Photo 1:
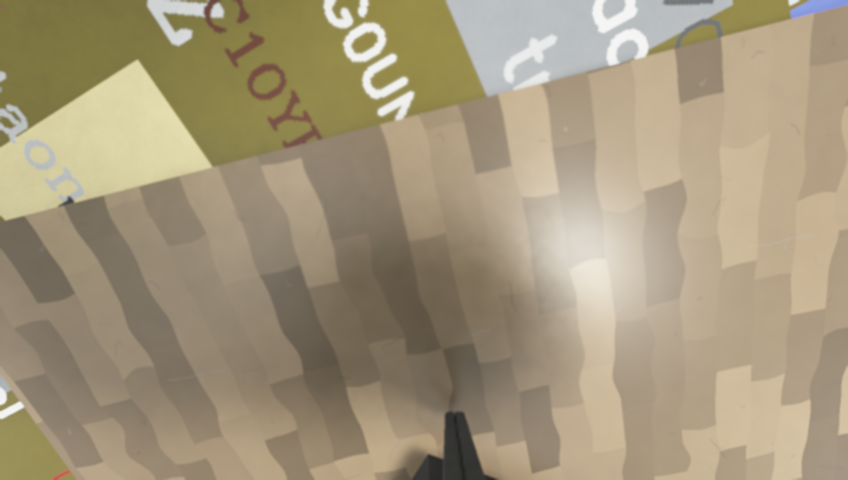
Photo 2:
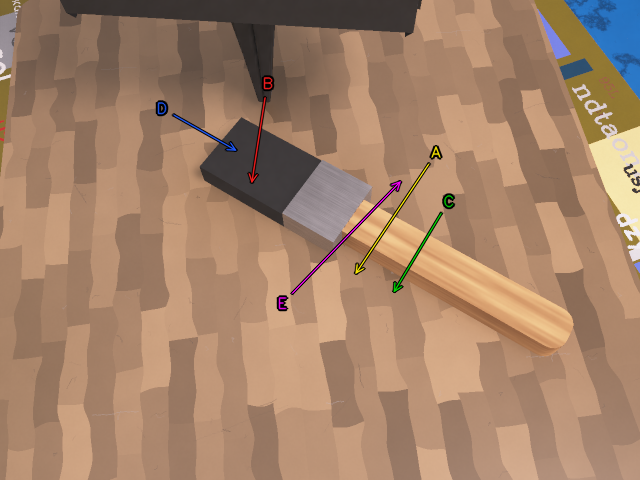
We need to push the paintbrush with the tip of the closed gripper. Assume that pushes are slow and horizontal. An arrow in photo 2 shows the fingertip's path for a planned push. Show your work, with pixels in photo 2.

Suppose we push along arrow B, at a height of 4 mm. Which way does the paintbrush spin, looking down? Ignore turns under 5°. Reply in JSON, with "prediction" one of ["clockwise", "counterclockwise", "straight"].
Center of mass: (359, 225)
Path: (265, 97) to (251, 181)
Looking along the push, its line passes 50 mm right of the center of mass.
Pushing on the right turns it counterclockwise.
Answer: {"prediction": "counterclockwise"}
